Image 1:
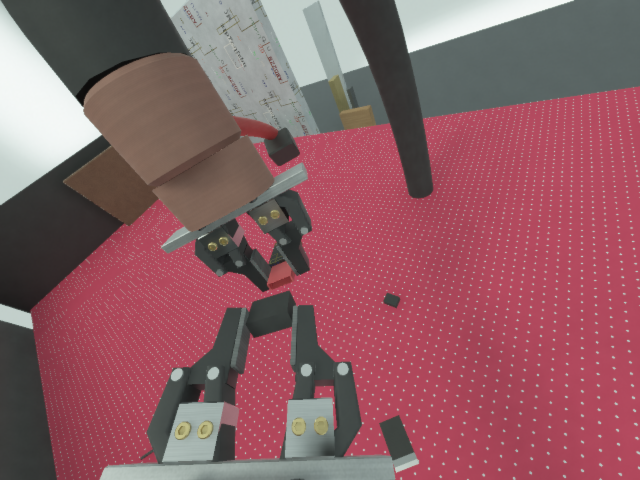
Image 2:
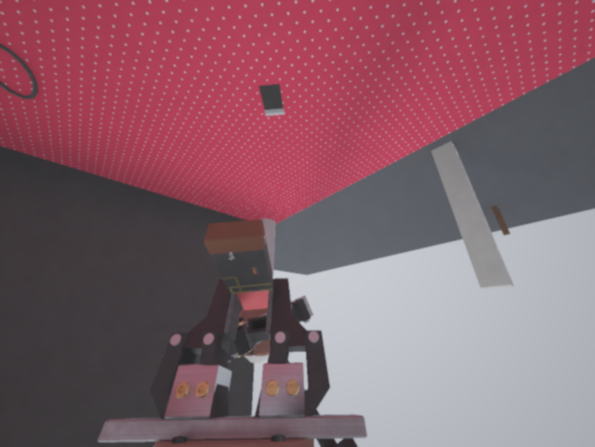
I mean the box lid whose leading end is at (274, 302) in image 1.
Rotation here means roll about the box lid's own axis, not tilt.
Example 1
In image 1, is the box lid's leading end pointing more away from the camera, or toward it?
away

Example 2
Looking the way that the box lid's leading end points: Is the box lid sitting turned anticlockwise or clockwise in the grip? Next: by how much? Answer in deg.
anticlockwise, 16.6°

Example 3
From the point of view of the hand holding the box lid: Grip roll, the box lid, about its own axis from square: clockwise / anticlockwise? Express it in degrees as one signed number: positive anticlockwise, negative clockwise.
16.6
